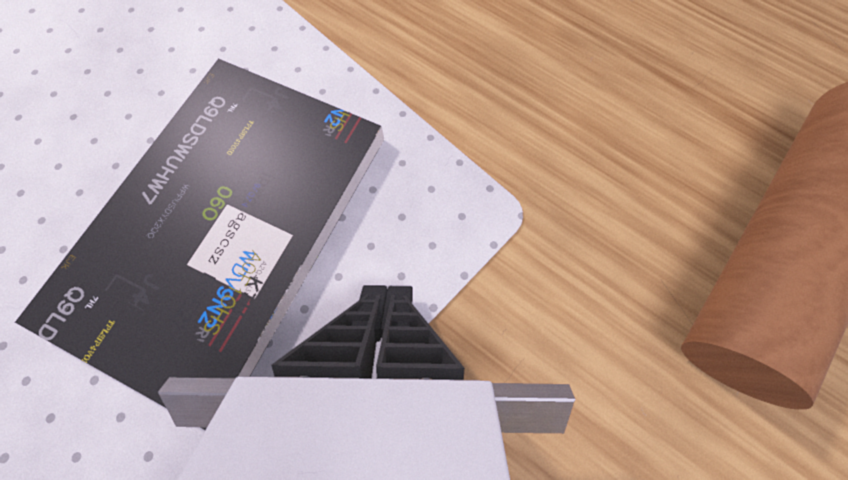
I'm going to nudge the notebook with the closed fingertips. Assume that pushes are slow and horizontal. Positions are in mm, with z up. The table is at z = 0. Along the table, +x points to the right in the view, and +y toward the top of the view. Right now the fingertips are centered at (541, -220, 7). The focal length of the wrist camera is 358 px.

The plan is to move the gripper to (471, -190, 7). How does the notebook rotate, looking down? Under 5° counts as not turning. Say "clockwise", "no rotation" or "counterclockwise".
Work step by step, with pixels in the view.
The push goes from (388, 291) to (240, 226).
In the view, it goes mostly left.
The center of mass is at (220, 220).
The push's line passes through the center of mass.
Pushing left, through the center of mass, slides it with almost no turn.
Answer: no rotation
